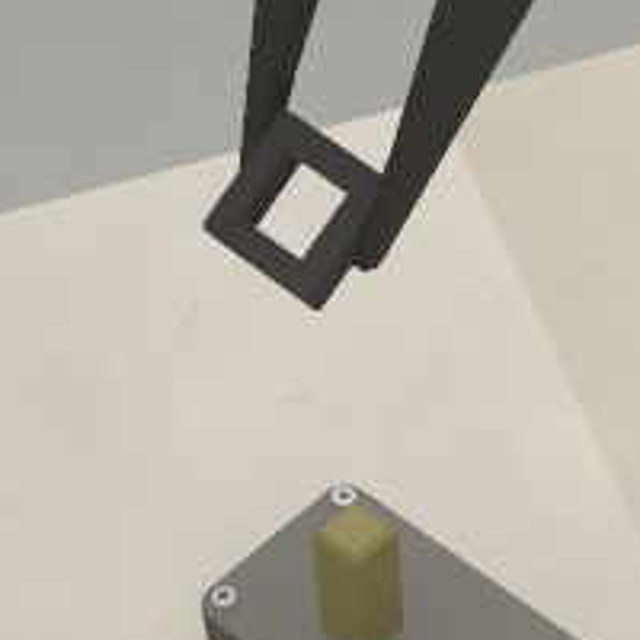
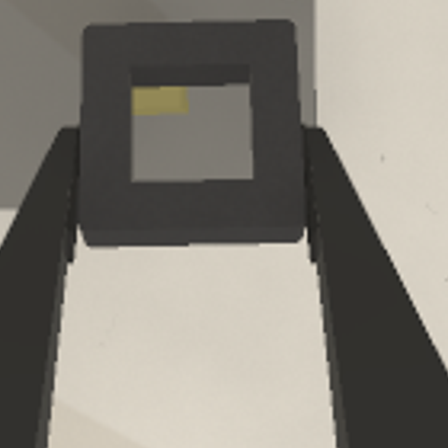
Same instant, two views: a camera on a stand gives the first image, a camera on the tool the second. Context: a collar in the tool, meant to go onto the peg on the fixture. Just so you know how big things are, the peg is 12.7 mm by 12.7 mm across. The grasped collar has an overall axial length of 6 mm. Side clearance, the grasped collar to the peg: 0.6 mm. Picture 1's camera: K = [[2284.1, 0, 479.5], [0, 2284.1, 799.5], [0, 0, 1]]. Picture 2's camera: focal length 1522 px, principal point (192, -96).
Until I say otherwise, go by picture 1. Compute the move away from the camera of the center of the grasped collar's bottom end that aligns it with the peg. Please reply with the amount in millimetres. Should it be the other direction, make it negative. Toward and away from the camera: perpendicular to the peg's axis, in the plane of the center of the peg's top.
3.2

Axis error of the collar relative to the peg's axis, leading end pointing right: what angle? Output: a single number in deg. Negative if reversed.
19

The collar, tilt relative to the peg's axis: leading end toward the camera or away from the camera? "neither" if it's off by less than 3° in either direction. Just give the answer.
Away

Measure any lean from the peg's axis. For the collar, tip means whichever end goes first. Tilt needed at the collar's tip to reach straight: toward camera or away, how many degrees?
Toward, 26°

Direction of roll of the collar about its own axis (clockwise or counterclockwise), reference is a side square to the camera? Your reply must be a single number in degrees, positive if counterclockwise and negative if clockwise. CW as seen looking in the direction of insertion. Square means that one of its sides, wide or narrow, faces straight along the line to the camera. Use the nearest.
7
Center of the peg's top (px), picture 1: (354, 528)
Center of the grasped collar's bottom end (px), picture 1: (307, 216)
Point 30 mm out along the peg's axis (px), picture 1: (346, 430)
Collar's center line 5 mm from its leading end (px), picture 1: (297, 207)
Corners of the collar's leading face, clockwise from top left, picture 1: (296, 120), (403, 194), (319, 314), (214, 238)
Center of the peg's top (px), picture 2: (152, 79)
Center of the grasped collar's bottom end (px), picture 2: (191, 141)
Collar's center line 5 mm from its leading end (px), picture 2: (190, 125)
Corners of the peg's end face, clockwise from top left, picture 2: (123, 51), (180, 50), (180, 107), (124, 108)
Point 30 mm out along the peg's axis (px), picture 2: (162, 105)
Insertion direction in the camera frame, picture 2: [-0.08, -0.02, 1.00]
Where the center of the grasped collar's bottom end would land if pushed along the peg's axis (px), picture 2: (152, 52)
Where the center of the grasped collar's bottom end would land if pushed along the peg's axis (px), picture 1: (338, 541)
